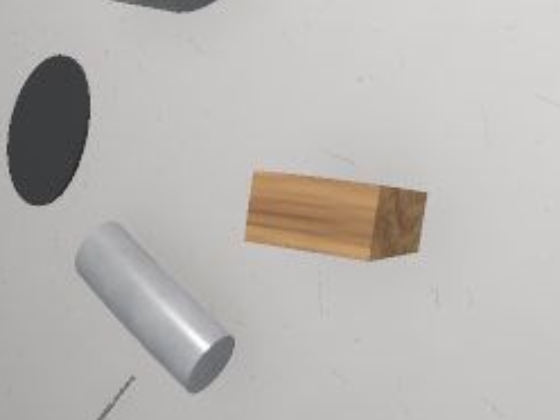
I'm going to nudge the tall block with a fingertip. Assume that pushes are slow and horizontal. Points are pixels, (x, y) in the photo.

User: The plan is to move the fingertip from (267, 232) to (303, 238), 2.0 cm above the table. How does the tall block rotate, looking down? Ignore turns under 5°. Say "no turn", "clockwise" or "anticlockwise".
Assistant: anticlockwise
